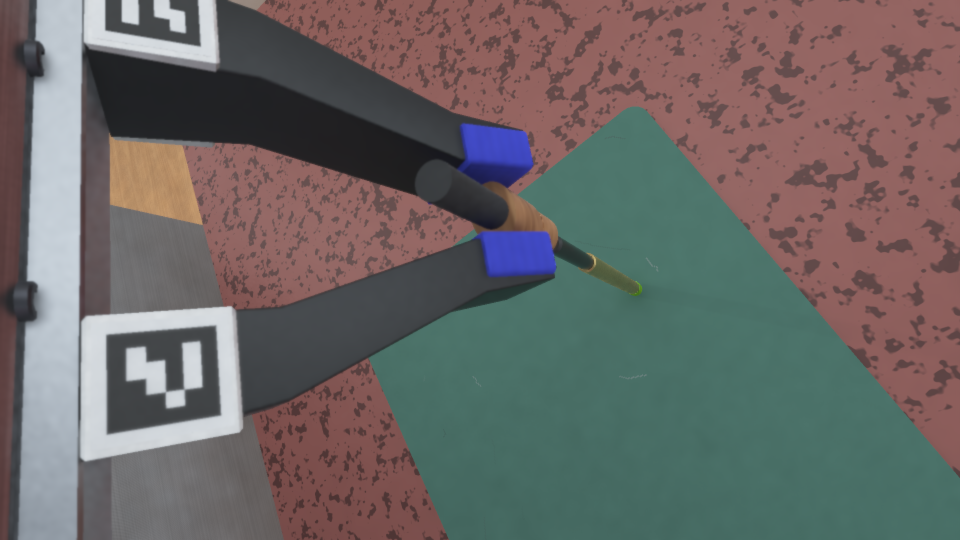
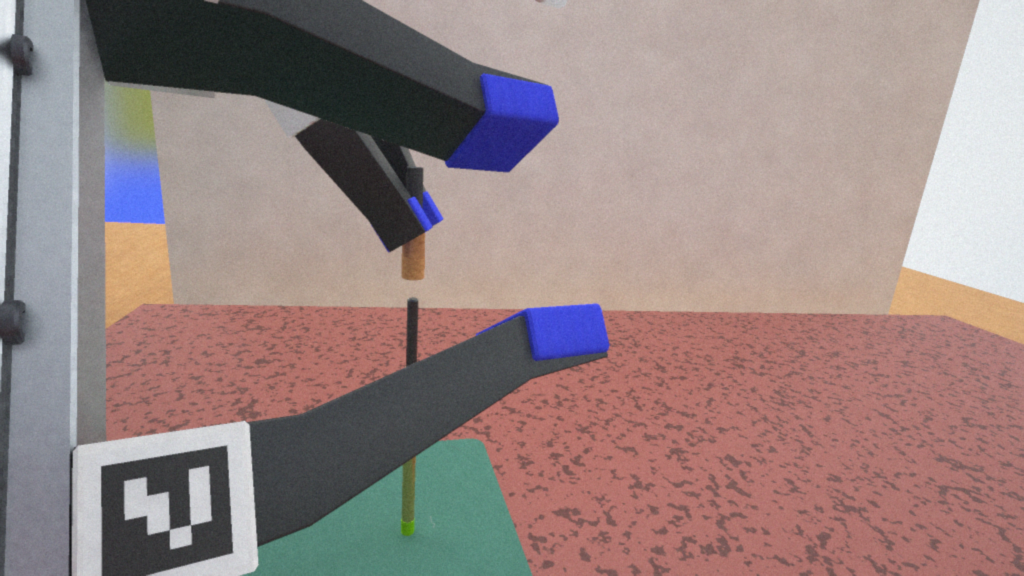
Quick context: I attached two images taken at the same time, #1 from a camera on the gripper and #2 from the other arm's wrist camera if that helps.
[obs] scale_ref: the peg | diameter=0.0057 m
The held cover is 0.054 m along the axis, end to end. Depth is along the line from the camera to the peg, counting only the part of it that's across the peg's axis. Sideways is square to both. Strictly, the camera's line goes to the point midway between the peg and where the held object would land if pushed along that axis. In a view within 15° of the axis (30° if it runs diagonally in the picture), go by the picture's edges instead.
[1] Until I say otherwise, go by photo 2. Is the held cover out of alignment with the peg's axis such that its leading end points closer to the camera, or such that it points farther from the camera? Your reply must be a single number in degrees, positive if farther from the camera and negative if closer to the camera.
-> 0.1
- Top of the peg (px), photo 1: (552, 243)
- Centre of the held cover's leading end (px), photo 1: (538, 237)
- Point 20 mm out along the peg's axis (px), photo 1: (527, 230)
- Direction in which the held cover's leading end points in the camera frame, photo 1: [0.45, 0.13, 0.88]
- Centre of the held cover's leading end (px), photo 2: (412, 277)
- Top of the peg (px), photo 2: (412, 298)
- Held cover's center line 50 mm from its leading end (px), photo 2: (415, 176)
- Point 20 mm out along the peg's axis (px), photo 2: (413, 260)
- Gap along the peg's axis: 0.0111 m
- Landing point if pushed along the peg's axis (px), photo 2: (412, 298)
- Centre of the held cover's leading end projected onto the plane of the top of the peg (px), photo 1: (551, 244)

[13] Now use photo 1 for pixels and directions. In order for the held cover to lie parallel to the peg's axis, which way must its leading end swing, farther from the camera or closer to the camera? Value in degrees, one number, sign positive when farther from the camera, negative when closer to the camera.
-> 0.0
